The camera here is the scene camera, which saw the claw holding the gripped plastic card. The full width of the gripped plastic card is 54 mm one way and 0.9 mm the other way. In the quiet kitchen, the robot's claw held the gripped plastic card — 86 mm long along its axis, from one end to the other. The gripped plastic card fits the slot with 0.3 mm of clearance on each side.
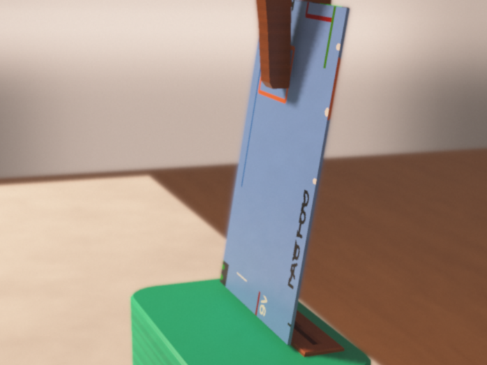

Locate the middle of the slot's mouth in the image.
[277, 310]
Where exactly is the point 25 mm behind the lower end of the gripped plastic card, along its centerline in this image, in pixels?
[266, 225]
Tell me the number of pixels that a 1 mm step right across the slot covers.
3.5
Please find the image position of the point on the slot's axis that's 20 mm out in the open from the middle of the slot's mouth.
[278, 242]
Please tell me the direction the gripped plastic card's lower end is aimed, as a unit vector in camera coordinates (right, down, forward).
[-0.17, 0.96, 0.22]
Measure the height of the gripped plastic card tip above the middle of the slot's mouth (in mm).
0.5
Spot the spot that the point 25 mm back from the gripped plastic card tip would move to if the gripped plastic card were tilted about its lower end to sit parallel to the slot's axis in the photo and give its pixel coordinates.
[252, 225]
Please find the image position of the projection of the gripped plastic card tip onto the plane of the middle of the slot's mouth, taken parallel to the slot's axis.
[252, 312]
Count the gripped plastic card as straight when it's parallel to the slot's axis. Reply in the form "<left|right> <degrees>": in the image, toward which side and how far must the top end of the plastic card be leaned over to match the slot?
left 9
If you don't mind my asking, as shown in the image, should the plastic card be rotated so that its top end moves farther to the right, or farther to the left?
Its top end should move 9° farther to the left.
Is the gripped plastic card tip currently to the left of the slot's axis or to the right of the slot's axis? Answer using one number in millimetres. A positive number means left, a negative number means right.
7.2
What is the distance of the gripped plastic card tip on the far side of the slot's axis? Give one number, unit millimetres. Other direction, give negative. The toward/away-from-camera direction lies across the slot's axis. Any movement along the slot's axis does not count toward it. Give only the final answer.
-2.2
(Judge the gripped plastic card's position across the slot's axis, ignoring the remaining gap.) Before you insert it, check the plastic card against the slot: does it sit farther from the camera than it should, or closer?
Closer
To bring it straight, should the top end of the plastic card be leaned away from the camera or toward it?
Lean it 3 degrees toward the camera.
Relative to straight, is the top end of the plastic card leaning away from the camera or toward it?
It leans 3 degrees away from the camera.
